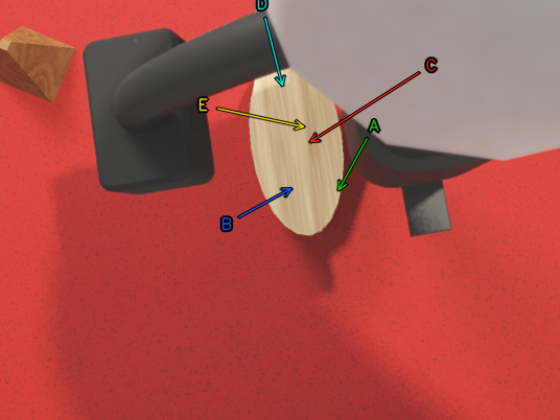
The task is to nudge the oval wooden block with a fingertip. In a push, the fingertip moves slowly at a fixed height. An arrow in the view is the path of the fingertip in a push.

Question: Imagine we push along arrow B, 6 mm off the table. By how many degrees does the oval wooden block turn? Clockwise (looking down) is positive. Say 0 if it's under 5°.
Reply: -17
